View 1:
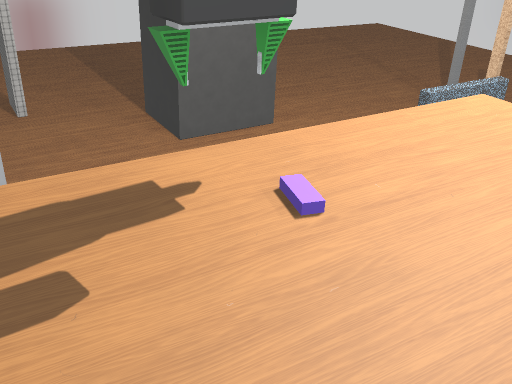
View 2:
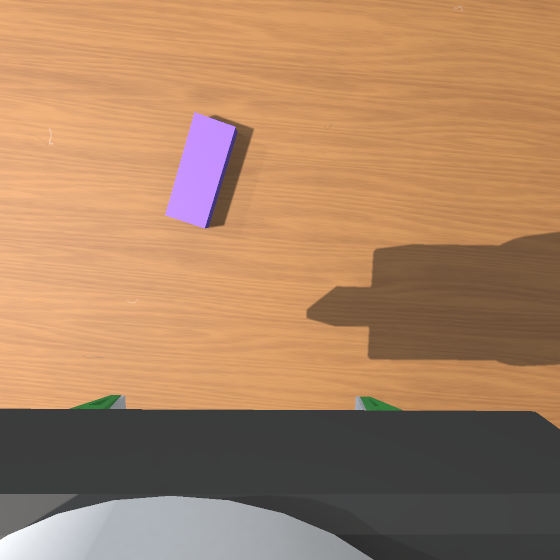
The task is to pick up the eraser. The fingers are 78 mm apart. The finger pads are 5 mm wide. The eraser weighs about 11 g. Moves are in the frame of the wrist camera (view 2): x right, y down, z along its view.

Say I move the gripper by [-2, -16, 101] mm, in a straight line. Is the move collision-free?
No
